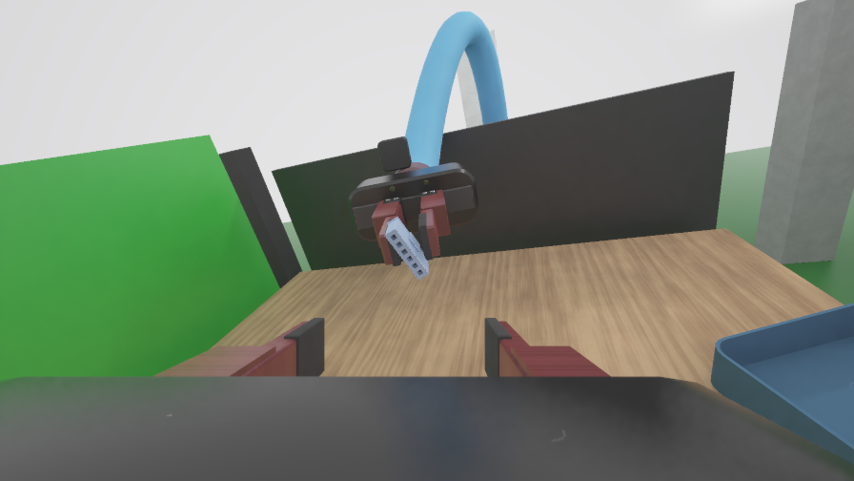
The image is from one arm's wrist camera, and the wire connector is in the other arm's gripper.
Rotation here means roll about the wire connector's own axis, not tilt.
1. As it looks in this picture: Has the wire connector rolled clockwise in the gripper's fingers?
no

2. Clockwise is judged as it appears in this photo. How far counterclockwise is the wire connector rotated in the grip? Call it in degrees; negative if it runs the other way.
23

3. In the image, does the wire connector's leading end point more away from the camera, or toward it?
toward
